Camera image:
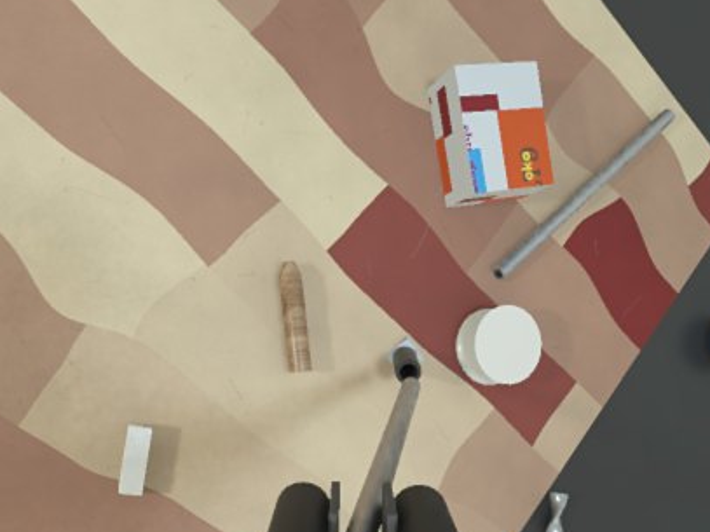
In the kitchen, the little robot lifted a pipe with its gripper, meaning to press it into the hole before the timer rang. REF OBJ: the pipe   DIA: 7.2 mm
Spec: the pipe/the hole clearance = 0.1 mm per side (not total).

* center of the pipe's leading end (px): (411,386)
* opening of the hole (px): (408,372)
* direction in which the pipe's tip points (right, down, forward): [0.27, -0.35, 0.90]
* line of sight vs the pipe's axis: 19 degrees
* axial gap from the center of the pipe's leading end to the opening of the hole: 19.8 mm
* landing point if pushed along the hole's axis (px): (406,370)
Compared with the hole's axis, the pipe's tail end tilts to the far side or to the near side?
near side
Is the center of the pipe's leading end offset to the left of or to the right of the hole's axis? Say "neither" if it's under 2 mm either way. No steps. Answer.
neither
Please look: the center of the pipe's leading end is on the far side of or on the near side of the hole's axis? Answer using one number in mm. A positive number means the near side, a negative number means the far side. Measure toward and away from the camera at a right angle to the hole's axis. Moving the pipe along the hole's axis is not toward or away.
0.9
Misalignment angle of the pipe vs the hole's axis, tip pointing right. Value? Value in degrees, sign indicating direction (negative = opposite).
11
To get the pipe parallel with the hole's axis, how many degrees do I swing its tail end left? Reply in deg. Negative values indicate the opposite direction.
-11
